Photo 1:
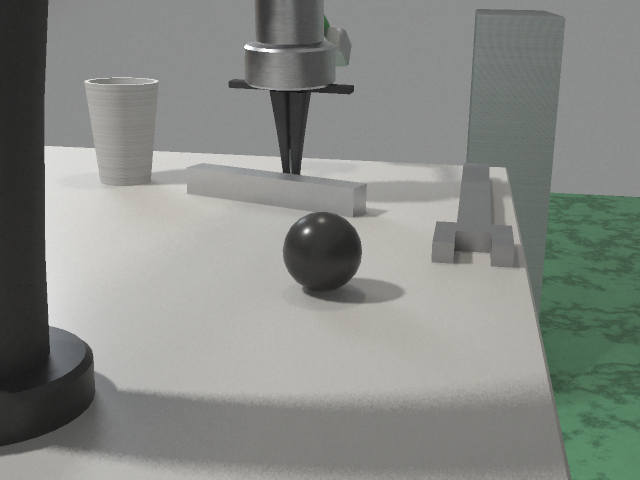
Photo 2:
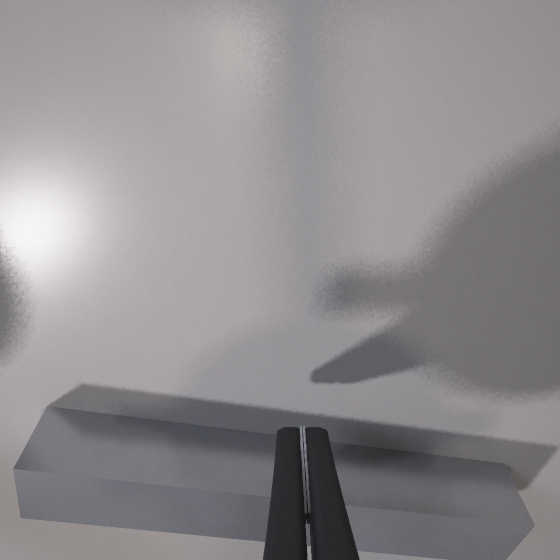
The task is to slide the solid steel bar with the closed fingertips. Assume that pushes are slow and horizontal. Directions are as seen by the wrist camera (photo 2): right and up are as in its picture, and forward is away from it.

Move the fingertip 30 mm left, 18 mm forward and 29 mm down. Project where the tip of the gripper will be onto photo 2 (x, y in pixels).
(209, 502)

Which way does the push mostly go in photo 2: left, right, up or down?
left

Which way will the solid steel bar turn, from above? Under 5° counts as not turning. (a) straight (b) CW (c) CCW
c
